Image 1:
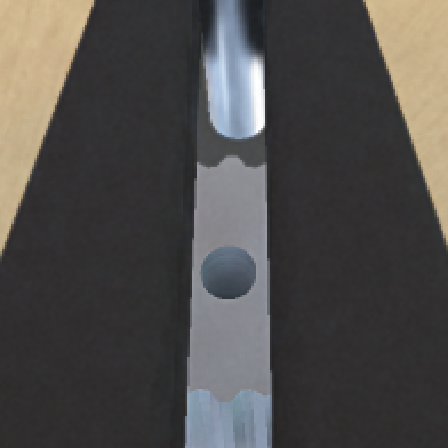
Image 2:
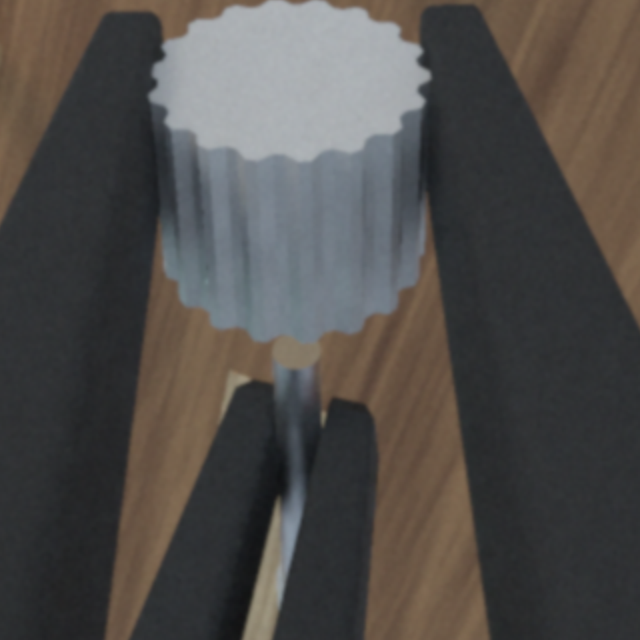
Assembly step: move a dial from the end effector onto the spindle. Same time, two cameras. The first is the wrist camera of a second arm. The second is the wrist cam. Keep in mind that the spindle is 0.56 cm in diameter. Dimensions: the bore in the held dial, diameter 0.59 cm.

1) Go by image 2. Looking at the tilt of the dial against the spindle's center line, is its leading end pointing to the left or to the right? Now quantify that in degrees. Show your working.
Leading end at (293, 245)
20 mm back along its center line: (288, 86)
If it were straight, that would be at (288, 86)
The difference has a component of 0.3 px to the right
At about 10.5 px/mm, that's 0.3 / 10.5 = 0.0 mm
Its tail end leans asin(0.0 / 20) = 0° that way
Answer: 0°
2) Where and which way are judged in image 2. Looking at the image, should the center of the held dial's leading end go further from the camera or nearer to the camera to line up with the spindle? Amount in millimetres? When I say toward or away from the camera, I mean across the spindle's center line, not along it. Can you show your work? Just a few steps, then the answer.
Image 2: leading end at (293, 245), spindle at (296, 350)
Image 1: leading end at (228, 272), spindle at (239, 112)
Let g be the gap along the axis, d the offset away from image 2's camera, and s the offset to the right in image 2
s ≈ 0.0 mm
In image 2 it looks 10.3 mm out along the axis: 0.69 g + 0.73 d = 10.3
In image 1 it looks 16.3 mm out along the axis: 0.49 g - 0.82 d - 0.3 s = 16.3
Solving: g = 22.0 mm, d = -6.7 mm
Answer: further, 6.7 mm
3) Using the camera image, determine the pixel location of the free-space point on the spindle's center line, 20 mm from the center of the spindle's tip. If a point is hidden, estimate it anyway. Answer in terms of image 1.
(245, 205)
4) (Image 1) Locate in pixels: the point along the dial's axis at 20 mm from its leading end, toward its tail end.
(235, 343)
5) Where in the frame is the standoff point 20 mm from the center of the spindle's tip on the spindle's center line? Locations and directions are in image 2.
(292, 217)
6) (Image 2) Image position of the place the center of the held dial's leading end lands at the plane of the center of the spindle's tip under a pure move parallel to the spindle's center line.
(297, 396)
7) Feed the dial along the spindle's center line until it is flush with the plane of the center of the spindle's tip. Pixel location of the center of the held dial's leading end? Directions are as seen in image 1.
(218, 174)
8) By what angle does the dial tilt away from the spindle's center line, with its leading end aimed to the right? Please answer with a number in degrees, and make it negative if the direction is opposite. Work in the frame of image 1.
0
